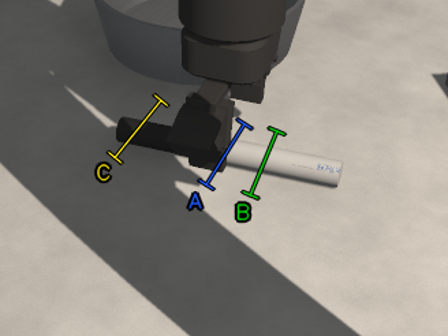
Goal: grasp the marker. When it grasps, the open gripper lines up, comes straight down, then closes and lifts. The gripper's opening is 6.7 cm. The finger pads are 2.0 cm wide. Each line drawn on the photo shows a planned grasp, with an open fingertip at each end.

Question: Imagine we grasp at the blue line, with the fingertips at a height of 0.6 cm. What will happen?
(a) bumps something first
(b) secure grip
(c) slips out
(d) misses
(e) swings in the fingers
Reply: b
